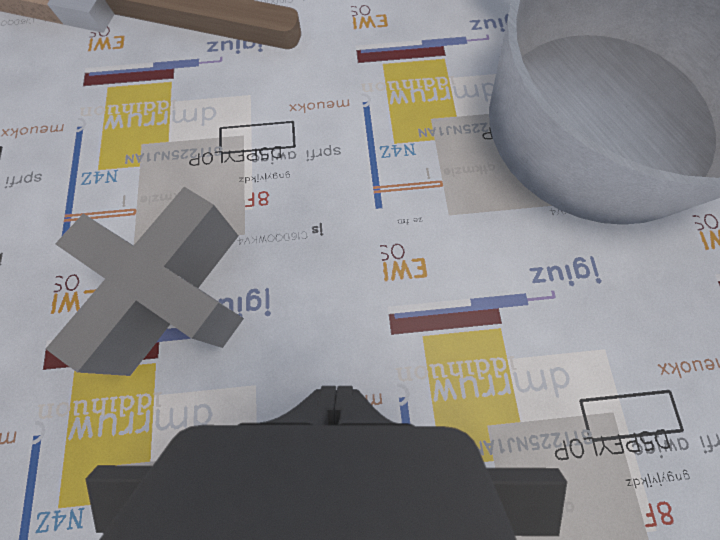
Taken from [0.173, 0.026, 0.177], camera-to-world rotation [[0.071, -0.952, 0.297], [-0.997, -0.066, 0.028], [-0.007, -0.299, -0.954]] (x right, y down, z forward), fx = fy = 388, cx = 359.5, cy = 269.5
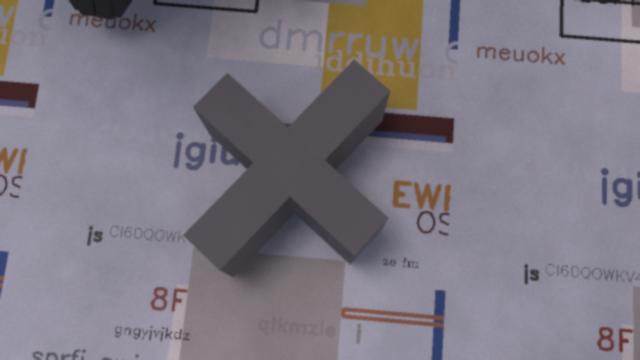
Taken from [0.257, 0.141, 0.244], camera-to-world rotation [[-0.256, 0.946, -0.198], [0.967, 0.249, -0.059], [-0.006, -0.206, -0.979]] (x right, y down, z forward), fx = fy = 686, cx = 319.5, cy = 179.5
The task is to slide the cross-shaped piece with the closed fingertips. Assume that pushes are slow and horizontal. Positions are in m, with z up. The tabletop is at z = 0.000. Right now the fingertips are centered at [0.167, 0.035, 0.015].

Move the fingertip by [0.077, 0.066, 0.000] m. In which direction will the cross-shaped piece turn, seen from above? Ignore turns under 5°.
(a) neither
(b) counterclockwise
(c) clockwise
b
